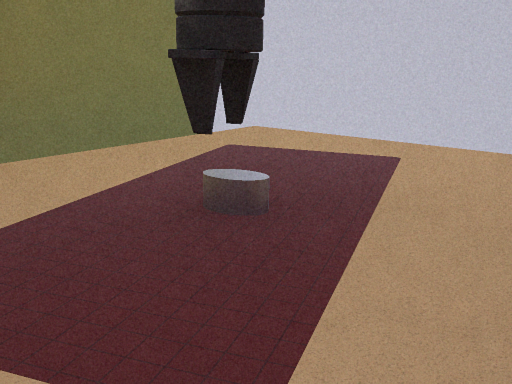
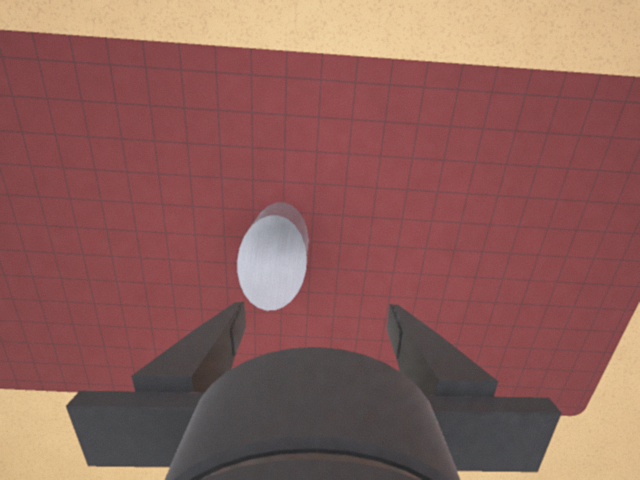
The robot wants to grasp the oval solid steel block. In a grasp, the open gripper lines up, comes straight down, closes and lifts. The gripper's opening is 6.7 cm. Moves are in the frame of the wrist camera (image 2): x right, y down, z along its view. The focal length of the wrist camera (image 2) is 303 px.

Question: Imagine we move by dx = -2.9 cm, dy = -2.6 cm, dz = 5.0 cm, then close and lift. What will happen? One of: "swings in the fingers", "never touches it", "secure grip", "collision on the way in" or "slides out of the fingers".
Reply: secure grip

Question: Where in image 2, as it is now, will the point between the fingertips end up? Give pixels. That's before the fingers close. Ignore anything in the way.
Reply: (271, 255)

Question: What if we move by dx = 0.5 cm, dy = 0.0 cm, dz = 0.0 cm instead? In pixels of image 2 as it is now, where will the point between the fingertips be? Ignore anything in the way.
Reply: (326, 315)

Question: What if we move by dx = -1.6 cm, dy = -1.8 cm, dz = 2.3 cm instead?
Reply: (288, 271)

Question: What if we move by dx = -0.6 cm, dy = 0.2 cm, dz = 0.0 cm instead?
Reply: (302, 318)

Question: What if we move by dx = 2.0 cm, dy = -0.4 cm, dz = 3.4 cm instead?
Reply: (350, 293)

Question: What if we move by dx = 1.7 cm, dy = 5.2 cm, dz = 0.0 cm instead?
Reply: (351, 424)

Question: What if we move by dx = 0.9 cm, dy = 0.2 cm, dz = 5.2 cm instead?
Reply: (330, 298)

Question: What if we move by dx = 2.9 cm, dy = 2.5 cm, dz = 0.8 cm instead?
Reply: (376, 361)

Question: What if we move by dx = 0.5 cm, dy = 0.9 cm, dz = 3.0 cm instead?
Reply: (325, 318)
